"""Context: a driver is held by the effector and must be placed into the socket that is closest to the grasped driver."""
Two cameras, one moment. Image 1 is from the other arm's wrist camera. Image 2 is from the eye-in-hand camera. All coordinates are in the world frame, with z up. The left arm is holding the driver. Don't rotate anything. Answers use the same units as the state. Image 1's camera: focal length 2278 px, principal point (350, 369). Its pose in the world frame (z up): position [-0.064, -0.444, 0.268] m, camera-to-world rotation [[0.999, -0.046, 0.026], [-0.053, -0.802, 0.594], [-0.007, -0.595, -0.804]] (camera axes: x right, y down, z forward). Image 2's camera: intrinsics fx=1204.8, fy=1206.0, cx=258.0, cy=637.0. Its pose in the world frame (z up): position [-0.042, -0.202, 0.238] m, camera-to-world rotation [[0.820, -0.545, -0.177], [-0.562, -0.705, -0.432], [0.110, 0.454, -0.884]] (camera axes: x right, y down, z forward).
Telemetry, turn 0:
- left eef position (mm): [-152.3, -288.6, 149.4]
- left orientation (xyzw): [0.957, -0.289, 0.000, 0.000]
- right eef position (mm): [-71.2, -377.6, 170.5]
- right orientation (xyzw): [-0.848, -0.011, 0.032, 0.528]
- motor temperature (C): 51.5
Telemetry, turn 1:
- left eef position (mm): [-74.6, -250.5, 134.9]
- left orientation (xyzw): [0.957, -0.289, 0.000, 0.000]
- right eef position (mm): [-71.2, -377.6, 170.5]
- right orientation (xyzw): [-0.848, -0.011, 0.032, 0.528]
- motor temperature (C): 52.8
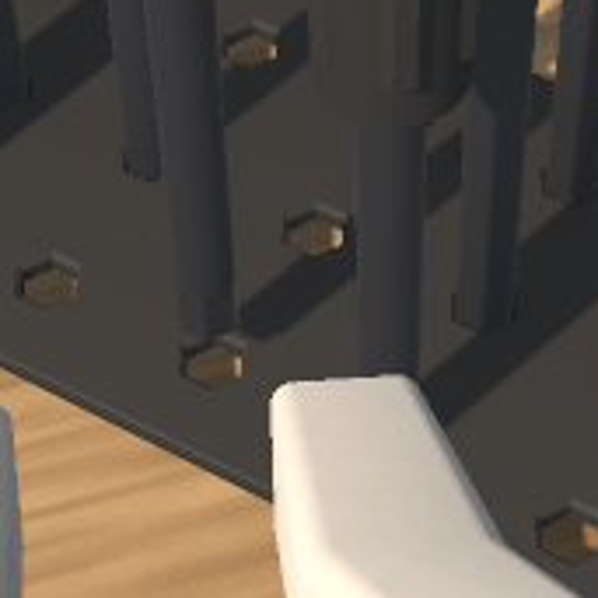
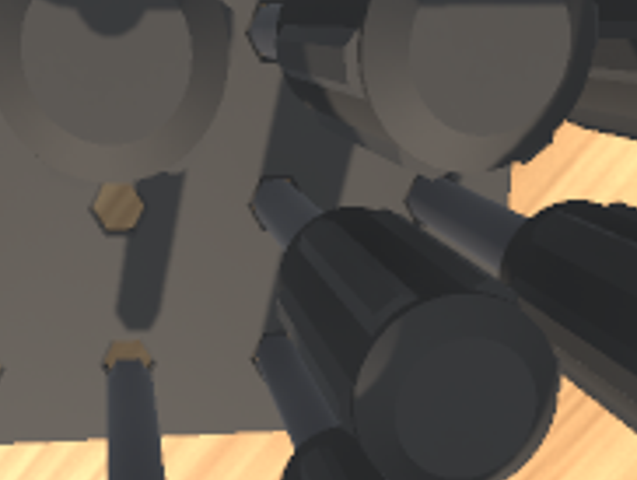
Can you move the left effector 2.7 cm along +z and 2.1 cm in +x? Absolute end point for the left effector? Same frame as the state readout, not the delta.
[-53.6, -250.5, 161.9]

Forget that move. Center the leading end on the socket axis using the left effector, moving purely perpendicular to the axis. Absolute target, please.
[-74.5, -250.2, 134.9]

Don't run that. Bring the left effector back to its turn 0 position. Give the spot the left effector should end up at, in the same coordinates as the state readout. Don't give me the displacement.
[-152.3, -288.6, 149.4]
